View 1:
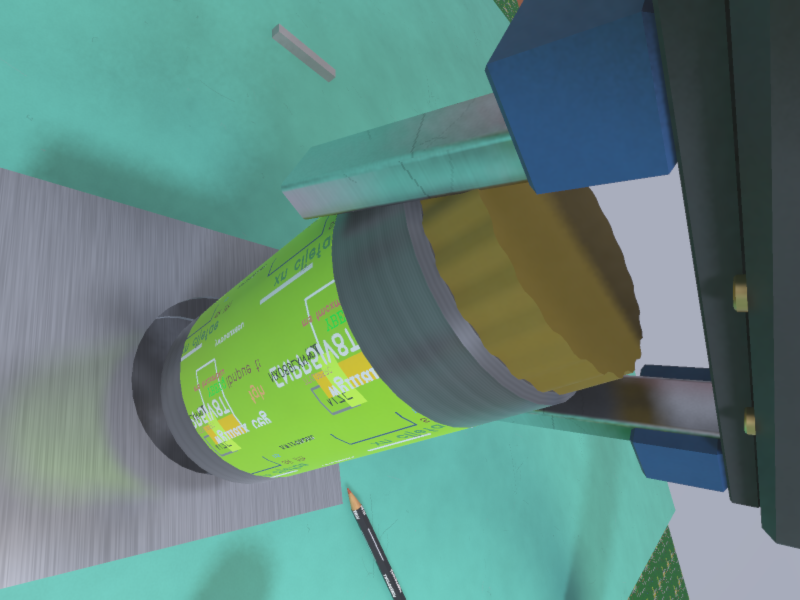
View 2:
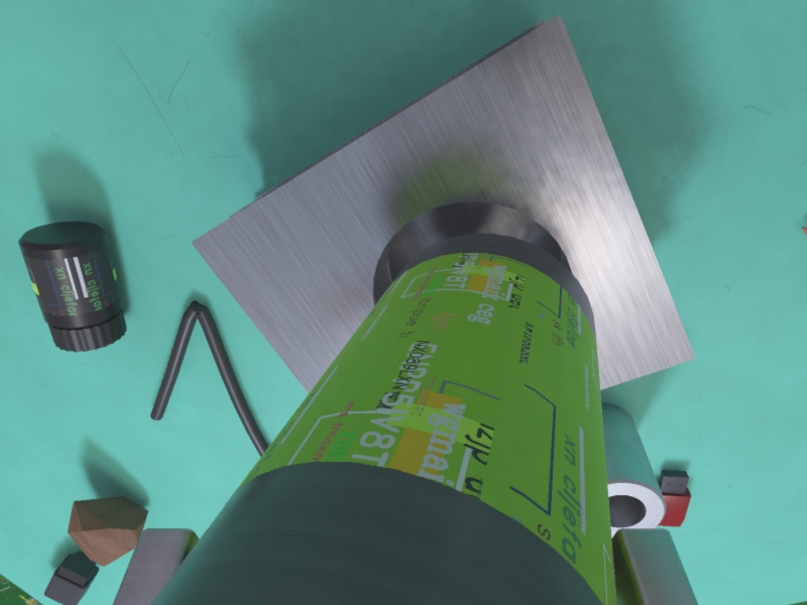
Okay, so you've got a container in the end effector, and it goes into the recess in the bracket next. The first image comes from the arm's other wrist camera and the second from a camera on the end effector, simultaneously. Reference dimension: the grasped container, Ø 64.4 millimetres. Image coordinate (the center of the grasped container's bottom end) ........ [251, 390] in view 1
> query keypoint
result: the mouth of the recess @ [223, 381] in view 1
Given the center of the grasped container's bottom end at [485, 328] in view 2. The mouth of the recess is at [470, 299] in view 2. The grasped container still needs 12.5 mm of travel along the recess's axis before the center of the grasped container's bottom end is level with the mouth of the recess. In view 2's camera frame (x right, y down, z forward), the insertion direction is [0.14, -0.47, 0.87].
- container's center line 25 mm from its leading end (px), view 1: [289, 371]
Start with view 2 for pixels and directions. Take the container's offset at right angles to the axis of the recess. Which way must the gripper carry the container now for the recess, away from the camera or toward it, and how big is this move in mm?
Toward the camera, 4 mm.
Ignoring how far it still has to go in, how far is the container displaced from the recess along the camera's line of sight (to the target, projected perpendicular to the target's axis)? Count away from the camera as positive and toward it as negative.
+4 mm
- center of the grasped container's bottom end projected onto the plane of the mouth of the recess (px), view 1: [230, 397]
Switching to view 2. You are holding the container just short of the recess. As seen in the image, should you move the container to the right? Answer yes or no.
No
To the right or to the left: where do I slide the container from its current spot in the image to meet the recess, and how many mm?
To the left, 5 mm
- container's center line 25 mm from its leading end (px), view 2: [471, 374]
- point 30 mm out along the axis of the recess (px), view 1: [275, 364]
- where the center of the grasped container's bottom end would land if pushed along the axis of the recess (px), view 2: [485, 309]
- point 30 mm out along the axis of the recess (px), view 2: [467, 348]
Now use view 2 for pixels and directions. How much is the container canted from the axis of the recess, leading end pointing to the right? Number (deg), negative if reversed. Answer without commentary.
9
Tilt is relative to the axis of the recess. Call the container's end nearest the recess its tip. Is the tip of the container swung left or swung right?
It's swung right.
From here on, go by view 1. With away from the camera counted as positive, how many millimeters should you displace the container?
-1 mm
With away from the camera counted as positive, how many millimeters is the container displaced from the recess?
1 mm
